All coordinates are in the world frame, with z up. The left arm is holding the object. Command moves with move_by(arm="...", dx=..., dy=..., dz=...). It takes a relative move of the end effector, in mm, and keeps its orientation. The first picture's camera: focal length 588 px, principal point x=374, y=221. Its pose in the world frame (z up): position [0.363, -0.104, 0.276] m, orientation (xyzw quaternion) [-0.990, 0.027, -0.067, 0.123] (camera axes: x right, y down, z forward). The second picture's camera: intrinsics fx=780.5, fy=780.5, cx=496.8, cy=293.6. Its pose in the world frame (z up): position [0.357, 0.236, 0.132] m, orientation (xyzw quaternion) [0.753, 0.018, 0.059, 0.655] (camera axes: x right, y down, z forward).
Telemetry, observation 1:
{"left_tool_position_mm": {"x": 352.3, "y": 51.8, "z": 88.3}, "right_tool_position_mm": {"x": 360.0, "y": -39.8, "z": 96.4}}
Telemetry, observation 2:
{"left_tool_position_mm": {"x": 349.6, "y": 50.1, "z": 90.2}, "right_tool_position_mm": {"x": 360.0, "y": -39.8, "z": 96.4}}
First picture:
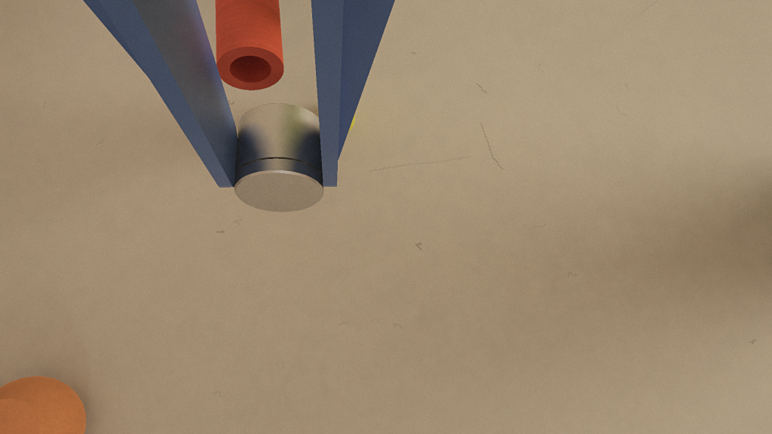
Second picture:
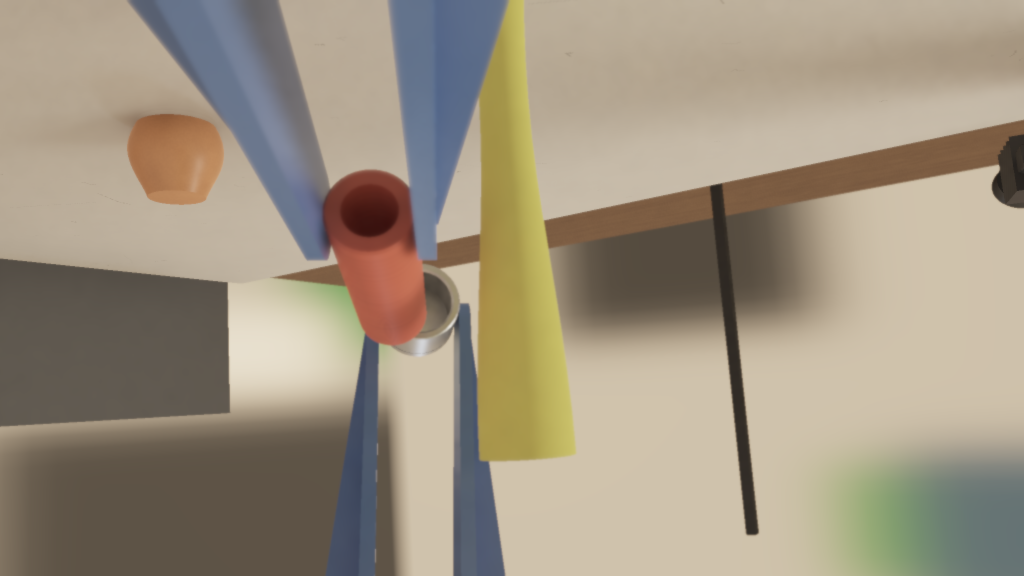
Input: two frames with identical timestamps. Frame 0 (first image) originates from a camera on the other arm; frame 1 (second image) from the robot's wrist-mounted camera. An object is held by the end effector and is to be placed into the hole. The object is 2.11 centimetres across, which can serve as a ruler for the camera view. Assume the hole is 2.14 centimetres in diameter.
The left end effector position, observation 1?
{"x": 352.3, "y": 51.8, "z": 88.3}
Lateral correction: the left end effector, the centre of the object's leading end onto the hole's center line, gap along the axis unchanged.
move_by(arm="left", dx=9.9, dy=-2.1, dz=-8.6)
